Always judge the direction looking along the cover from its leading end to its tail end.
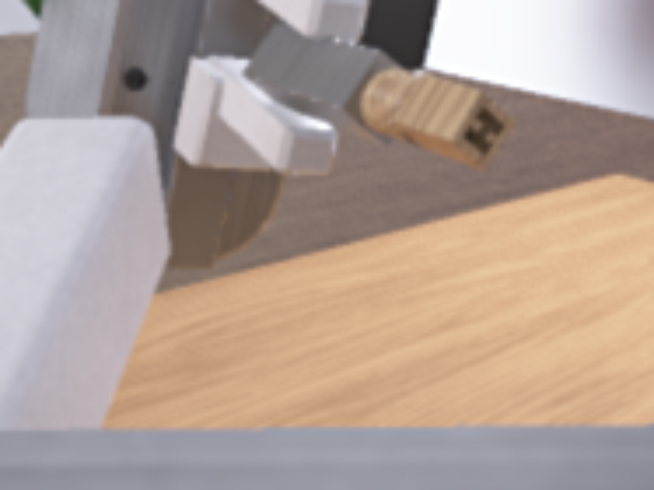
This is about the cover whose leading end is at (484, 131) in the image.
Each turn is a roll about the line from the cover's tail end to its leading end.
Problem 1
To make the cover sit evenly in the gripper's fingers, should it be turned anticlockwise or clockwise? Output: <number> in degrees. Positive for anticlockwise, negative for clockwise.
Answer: +31
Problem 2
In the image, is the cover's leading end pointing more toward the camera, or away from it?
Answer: toward
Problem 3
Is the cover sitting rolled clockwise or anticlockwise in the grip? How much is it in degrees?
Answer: clockwise, 31°
